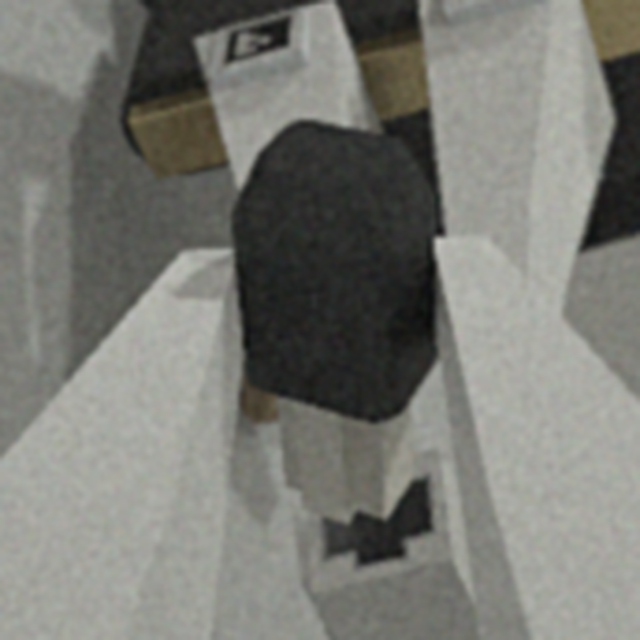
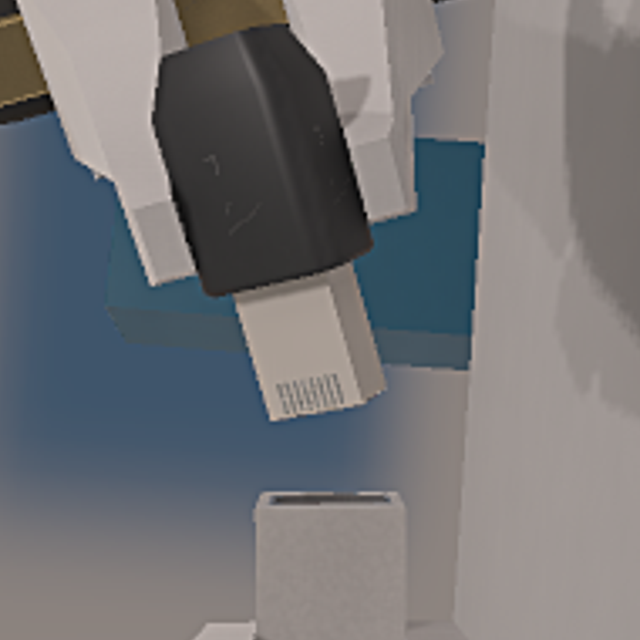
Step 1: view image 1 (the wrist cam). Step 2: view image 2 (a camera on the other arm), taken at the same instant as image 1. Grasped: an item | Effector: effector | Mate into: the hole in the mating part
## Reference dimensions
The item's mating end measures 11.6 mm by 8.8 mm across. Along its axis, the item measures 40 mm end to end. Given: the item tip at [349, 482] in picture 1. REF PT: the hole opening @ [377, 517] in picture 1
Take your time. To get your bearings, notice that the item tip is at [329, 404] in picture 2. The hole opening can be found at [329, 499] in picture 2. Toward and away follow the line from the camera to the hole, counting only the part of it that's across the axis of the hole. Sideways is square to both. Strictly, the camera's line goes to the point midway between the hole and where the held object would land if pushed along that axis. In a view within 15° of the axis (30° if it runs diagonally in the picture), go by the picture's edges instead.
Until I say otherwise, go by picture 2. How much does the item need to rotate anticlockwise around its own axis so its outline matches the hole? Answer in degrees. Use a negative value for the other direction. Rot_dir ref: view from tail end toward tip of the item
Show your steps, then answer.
Across its tip, its midline runs from [284, 413] to [375, 396]
Matched to the hole, that would run from [278, 419] to [379, 390]
So it's rolled about 28° clockwise
Answer: 28
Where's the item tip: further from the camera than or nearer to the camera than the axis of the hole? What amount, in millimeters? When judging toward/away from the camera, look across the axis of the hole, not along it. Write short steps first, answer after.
Picture 2: tip at [329, 404], hole at [329, 499]
Picture 1: tip at [349, 482], hole at [377, 517]
Let g be the gap along the axis, d the offset away from picture 2's camera, and s the offset to the right in picture 2
s ≈ 0.0 mm
In picture 2 it looks 10.4 mm out along the axis: 0.99 g + 0.12 d = 10.4
In picture 1 it looks 4.4 mm out along the axis: 0.64 g - 0.73 d + 0.25 s = 4.4
Solving: g = 10.2 mm, d = 2.9 mm
Answer: 2.9 mm further
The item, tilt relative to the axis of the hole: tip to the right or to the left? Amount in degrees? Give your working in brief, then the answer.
Tip at [329, 404]
30 mm back along its center line: [251, 138]
If it were straight, that would be at [326, 130]
The difference has a component of 74.7 px to the left
At about 9.32 px/mm, that's 74.7 / 9.32 = 8.0 mm
Its tail end leans asin(8.0 / 30) = 15° that way, so its tip points to the right
Answer: 15° right
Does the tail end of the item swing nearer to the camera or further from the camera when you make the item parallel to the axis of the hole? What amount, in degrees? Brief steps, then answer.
If it were straight, the item would be seen about 87° from end-on
It's seen about 79° from end-on
Its tail end leans 87 - 79 = 8° nearer to the camera, so its tip points further from the camera
Answer: 8° further
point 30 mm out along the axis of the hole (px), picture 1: [286, 336]
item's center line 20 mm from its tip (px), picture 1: [340, 329]
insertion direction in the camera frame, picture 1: [0.30, 0.77, 0.57]
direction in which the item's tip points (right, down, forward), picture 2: [0.27, 0.94, 0.21]
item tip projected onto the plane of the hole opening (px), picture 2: [330, 496]
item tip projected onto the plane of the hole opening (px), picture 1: [378, 539]
